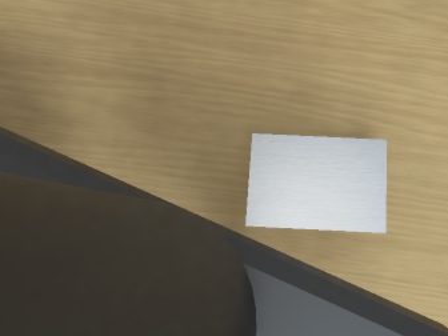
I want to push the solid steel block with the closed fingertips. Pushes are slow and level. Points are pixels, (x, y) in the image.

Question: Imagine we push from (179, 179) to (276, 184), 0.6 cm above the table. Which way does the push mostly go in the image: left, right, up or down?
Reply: right

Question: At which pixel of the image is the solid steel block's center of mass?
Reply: (316, 184)

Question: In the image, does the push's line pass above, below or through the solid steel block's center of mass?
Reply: Through it

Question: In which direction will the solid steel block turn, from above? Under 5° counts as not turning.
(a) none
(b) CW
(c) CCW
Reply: a
